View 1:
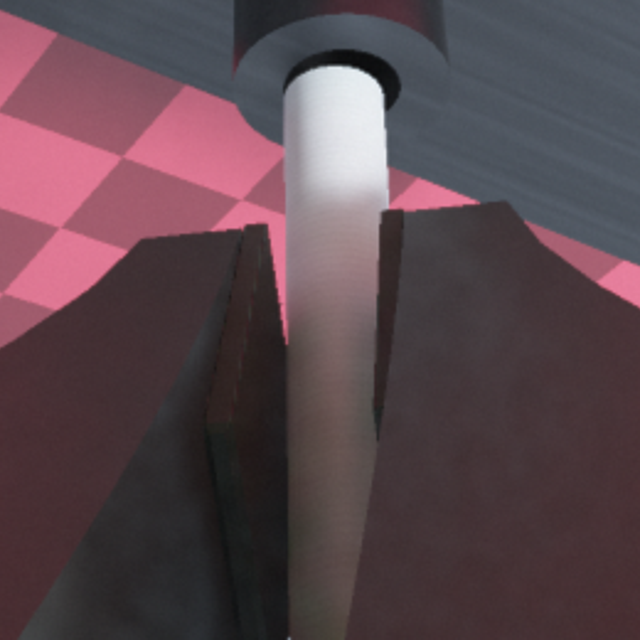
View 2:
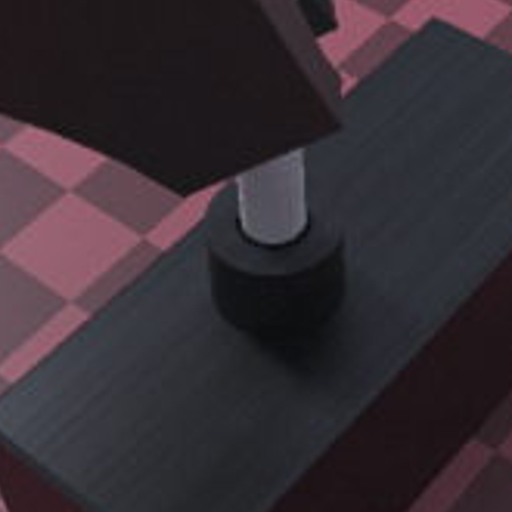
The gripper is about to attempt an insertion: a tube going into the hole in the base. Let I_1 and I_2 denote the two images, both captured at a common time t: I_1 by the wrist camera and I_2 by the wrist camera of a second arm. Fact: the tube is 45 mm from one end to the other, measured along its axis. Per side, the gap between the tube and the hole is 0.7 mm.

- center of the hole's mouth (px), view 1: [342, 88]
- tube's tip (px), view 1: [333, 99]
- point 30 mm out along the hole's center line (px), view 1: [358, 500]
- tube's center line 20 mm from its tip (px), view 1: [342, 358]
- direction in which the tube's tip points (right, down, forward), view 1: [-0.03, -0.69, 0.73]
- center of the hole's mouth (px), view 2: [273, 220]
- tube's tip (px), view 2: [273, 219]
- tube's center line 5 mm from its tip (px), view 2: [271, 187]
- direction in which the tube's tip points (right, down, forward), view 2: [-0.01, 0.74, 0.67]
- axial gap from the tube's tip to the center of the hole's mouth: 0.9 mm
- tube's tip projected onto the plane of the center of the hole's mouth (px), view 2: [273, 224]
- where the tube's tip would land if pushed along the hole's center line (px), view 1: [333, 89]
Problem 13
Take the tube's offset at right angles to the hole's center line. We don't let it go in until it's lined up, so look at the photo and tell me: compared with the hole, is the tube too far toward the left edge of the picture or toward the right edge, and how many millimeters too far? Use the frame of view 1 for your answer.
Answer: Toward the left edge, 0.6 mm
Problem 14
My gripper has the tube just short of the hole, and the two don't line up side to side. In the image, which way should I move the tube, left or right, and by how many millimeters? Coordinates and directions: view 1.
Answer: Right, 0.6 mm
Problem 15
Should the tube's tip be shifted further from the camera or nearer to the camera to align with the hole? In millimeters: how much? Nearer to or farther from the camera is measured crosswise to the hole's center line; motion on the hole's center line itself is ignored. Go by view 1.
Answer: 0.0 mm
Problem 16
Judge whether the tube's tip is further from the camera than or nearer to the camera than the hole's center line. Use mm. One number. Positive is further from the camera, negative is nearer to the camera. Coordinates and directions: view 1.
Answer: 0.0
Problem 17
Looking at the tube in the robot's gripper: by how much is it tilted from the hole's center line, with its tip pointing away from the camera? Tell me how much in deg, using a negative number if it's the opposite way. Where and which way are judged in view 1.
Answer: 0
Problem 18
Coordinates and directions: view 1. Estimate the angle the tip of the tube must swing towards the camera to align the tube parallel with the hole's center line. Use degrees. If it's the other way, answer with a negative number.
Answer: 0
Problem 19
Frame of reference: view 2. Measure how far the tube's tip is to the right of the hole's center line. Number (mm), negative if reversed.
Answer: 0.0
